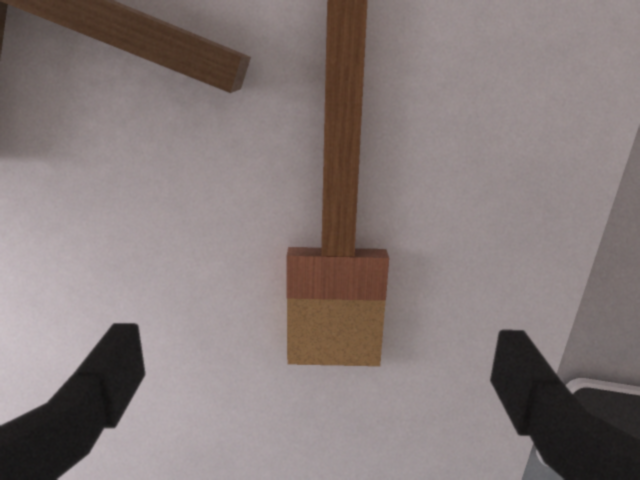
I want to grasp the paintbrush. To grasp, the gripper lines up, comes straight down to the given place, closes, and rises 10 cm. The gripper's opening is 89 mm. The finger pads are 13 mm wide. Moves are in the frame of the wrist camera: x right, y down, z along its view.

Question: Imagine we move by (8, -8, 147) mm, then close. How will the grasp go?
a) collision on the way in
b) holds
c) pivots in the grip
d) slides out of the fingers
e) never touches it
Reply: b

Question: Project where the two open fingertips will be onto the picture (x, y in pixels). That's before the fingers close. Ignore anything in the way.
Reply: (254, 275) and (410, 277)

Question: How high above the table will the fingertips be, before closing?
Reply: 4 mm
